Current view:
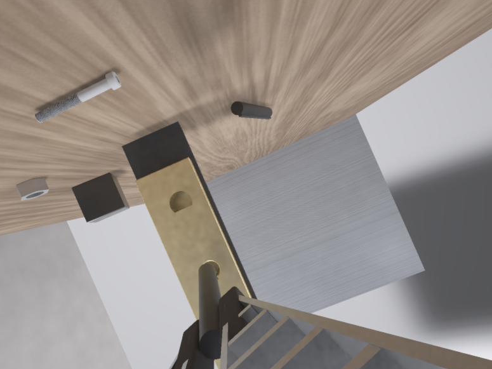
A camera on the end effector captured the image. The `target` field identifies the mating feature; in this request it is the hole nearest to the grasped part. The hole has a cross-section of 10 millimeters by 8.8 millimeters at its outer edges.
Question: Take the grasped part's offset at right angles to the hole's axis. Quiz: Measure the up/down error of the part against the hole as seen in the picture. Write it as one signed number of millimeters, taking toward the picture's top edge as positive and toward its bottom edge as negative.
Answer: +2.9 mm
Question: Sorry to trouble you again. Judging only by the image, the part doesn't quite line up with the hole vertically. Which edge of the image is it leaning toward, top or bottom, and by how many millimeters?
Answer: Top, 2.9 mm
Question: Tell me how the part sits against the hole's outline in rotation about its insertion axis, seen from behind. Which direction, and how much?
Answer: Counterclockwise, 19 degrees
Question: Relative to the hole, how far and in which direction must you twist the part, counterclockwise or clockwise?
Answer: Twist it 19° clockwise.
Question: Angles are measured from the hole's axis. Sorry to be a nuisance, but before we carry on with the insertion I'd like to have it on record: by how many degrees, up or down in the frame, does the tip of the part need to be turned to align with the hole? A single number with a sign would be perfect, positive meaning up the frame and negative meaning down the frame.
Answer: -3°
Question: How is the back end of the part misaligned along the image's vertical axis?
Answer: Tilted down
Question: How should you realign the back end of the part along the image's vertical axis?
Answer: Tilt it up
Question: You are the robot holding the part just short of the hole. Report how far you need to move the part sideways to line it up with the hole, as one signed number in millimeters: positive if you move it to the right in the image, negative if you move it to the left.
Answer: +1.3 mm
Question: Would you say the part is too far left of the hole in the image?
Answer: Yes
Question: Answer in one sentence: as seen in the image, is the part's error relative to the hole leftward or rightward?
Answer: Its error is leftward.
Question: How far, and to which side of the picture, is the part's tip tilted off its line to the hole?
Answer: 4° to the left
